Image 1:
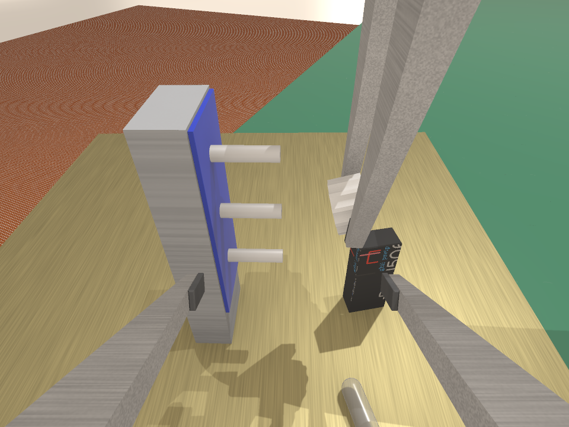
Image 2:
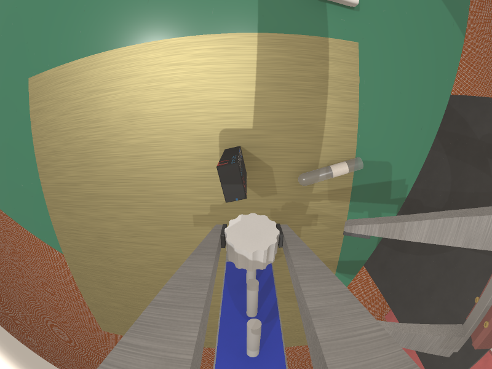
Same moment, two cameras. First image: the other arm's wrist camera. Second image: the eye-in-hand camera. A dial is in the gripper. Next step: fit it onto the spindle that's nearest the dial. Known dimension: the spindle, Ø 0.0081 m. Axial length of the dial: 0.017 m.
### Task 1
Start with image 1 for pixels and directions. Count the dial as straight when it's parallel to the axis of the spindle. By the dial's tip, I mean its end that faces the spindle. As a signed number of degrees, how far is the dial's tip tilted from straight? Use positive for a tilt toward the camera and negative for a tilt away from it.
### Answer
-10°
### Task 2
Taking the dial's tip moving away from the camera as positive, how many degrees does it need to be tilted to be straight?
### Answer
-10°
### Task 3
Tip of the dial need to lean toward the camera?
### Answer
Yes
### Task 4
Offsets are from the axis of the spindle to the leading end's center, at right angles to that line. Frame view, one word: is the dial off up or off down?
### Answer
up
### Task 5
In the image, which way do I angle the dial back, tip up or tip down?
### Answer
Tip up
